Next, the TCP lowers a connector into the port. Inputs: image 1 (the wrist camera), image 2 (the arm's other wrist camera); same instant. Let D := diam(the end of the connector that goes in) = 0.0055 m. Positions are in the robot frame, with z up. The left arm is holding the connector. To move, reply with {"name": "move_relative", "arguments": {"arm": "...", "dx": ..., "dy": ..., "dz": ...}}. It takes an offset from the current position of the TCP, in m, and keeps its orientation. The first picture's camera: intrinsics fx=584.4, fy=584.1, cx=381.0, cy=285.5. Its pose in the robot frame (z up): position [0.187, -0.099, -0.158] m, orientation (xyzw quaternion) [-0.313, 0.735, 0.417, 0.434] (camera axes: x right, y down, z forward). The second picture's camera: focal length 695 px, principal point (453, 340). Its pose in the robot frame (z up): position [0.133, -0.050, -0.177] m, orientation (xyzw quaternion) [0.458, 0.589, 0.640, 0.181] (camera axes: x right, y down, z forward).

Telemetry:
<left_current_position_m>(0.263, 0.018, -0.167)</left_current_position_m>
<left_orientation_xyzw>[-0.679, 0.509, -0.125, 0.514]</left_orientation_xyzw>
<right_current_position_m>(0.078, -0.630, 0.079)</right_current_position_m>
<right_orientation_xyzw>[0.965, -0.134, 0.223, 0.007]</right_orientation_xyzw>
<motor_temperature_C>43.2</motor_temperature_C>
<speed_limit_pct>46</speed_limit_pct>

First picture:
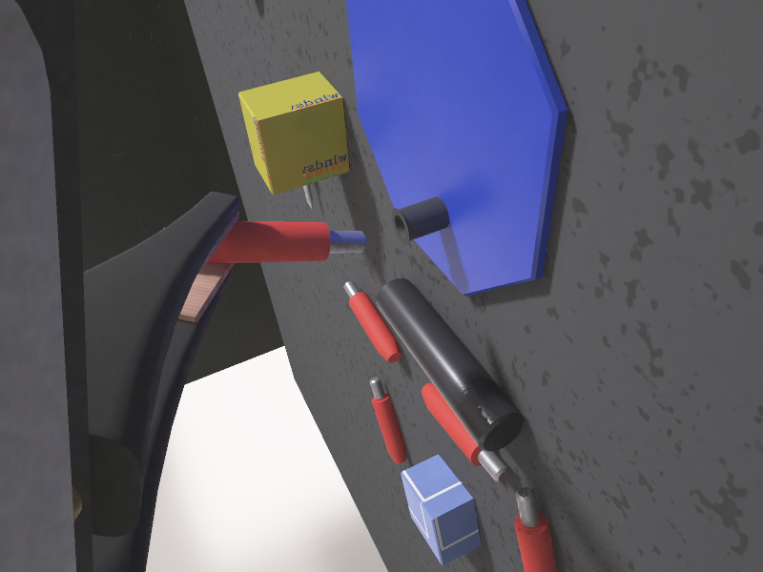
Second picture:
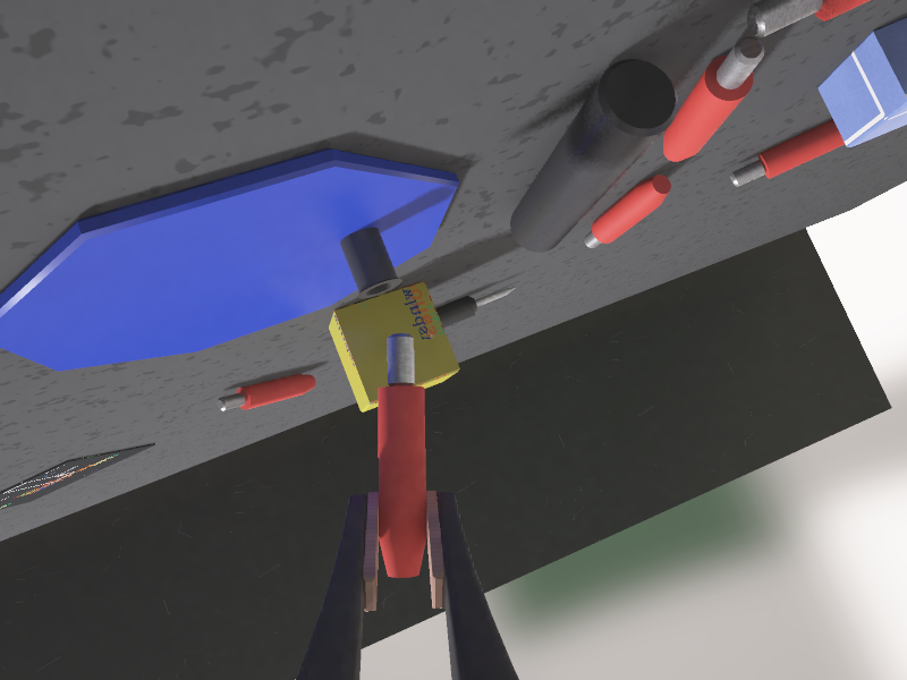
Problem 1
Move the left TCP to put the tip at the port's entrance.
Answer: {"name": "move_relative", "arguments": {"arm": "left", "dx": 0.000, "dy": 0.000, "dz": -0.011}}
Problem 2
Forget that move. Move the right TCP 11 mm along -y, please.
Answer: {"name": "move_relative", "arguments": {"arm": "right", "dx": 0.000, "dy": -0.011, "dz": 0.000}}
